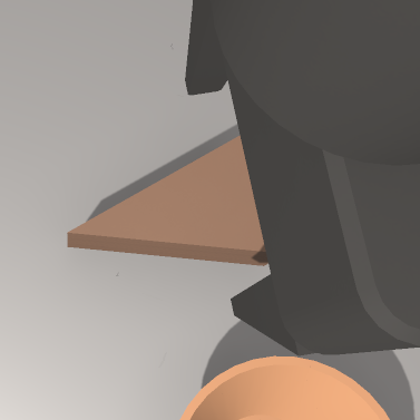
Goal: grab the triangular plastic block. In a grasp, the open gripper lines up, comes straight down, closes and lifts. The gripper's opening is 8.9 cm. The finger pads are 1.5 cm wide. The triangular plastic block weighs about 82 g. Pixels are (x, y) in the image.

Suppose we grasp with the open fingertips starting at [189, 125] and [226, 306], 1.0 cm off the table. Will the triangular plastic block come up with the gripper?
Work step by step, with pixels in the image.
Way in: clear.
The fingers overlap it by 2.5 cm from their tips.
Width at the pads: 4.8 cm
Once gripped, the pads press on it about 20° from head-on.
Weight: about 82 g
Center of mass: [194, 213], 0.8 cm horizontally from the middle of where it's gripped
The pads can hold that.
Answer: Yes.
